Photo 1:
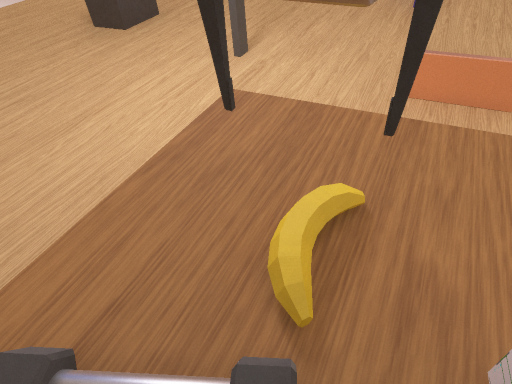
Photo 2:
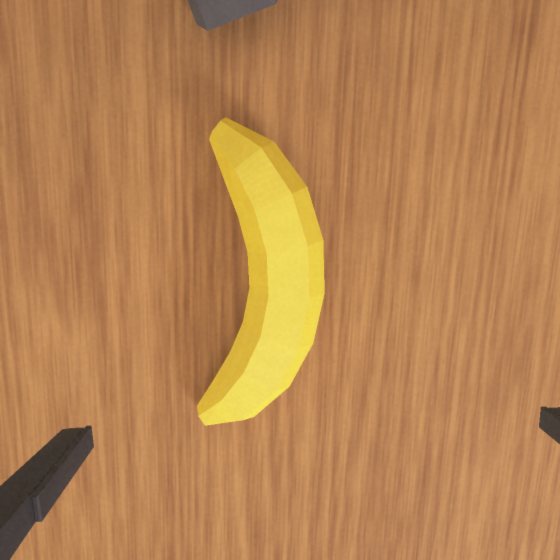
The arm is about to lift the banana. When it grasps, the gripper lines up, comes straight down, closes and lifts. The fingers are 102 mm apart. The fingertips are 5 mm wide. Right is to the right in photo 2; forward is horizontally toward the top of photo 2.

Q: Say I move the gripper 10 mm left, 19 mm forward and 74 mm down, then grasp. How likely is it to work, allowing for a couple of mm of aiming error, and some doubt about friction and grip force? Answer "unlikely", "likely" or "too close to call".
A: unlikely

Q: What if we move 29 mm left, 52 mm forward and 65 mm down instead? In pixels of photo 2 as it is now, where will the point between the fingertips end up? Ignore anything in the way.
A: (216, 196)

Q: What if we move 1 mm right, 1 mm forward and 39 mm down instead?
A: (307, 360)

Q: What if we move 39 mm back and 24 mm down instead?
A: (307, 501)

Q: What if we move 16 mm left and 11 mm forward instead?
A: (249, 383)

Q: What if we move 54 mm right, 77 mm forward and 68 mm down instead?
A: (449, 125)

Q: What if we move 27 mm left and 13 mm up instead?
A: (188, 464)

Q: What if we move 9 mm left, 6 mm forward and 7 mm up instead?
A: (283, 418)
